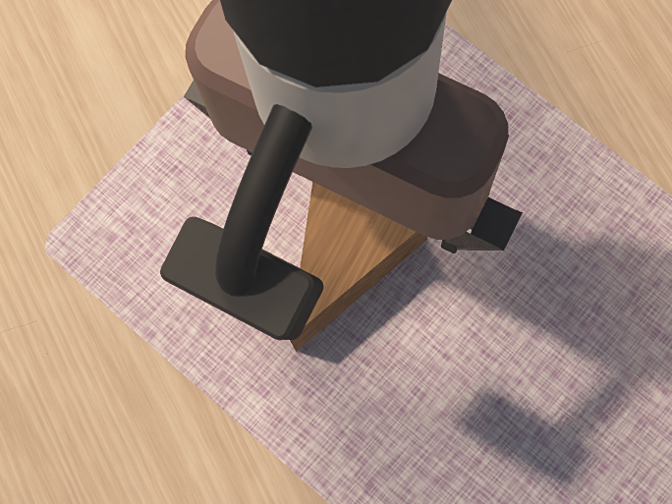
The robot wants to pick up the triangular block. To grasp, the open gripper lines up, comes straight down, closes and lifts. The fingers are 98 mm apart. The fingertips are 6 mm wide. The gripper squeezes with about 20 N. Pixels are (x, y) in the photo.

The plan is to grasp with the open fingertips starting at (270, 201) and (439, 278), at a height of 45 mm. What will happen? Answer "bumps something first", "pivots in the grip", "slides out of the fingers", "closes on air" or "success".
closes on air
